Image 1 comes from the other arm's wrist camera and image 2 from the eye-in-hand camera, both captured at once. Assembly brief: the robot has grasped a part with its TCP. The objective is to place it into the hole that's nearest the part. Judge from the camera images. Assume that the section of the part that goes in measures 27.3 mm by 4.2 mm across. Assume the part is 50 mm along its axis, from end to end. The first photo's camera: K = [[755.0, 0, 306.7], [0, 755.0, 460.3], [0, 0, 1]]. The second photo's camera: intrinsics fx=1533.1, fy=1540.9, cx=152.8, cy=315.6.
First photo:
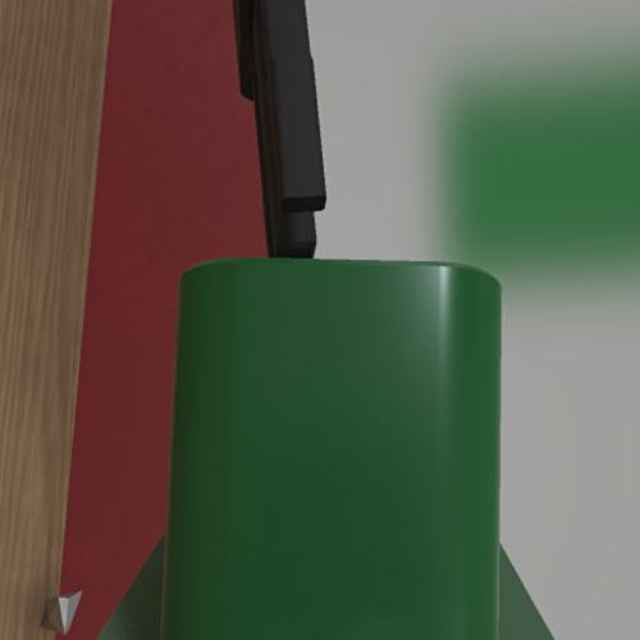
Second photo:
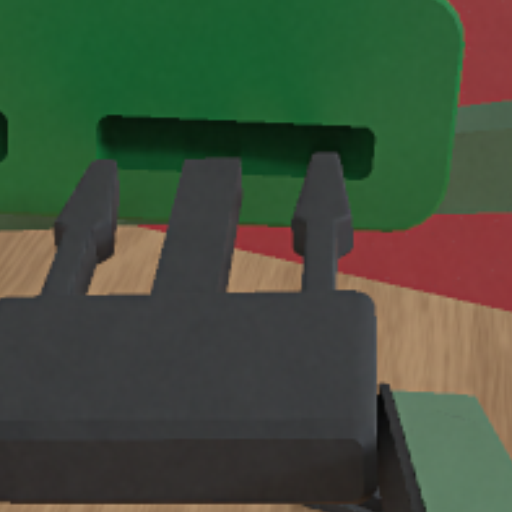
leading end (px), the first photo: [295, 258]
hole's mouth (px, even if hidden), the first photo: [295, 335]
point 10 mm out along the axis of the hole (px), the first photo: [299, 241]
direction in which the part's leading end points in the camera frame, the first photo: [0.10, 0.98, -0.19]
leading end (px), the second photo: [214, 176]
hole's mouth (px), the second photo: [235, 147]
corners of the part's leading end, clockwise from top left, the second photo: [89, 160], [339, 152], [340, 192], [93, 198]
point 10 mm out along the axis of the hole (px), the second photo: [237, 175]
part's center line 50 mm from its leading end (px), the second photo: [152, 468]
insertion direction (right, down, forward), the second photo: [0.03, -0.37, 0.93]
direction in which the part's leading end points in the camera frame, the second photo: [0.12, -0.49, 0.86]
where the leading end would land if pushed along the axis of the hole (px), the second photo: [213, 150]
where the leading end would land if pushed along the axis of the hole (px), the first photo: [292, 341]
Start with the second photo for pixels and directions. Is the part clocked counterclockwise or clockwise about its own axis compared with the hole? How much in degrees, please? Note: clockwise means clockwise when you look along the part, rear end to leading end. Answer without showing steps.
counterclockwise, 7°
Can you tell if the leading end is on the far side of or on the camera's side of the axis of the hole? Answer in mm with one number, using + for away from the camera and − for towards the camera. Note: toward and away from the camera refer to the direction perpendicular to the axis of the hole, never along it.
0
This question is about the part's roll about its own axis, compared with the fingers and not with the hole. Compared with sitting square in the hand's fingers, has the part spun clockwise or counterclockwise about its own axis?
counterclockwise
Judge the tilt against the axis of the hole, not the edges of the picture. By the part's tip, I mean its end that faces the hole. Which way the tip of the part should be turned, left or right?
It should be turned to the left.
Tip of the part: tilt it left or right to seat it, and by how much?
Left by 6°
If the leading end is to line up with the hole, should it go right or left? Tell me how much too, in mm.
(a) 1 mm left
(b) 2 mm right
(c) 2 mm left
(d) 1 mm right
b
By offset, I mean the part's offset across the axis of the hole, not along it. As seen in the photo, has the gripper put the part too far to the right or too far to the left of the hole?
It has put it too far to the left.
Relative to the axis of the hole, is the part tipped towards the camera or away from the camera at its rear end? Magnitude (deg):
away, 7°
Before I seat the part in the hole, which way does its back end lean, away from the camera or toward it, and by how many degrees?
Away from the camera, by 7 degrees.
